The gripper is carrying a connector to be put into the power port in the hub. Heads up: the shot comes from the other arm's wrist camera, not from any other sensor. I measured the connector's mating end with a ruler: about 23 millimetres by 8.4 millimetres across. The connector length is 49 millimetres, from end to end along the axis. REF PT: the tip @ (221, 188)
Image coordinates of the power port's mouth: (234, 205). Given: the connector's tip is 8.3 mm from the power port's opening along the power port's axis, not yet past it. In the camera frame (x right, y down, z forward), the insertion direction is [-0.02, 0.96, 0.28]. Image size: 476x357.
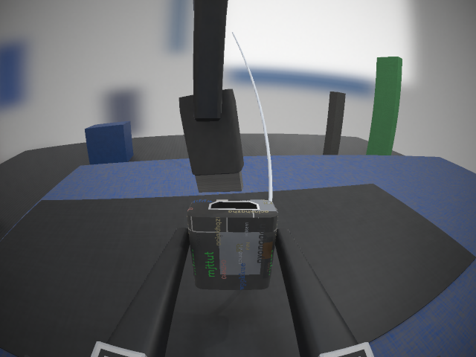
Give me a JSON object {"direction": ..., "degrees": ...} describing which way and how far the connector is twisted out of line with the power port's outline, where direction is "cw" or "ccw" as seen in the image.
{"direction": "cw", "degrees": 12}

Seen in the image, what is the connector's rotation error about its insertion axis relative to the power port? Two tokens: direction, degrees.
clockwise 12

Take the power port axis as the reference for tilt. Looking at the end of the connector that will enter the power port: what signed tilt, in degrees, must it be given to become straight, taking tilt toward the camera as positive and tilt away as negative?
6°

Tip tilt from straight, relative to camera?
6° away from the camera.

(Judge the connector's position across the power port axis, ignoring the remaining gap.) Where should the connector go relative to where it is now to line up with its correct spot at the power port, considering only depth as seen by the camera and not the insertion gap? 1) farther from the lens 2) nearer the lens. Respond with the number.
2

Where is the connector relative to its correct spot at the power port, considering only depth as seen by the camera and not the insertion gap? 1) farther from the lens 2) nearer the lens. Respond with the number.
1

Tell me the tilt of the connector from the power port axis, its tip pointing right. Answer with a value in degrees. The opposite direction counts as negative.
9

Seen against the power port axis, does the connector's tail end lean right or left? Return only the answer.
Left
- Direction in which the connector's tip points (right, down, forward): [0.13, 0.91, 0.39]
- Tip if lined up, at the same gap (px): (234, 190)
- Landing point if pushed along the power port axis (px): (221, 203)
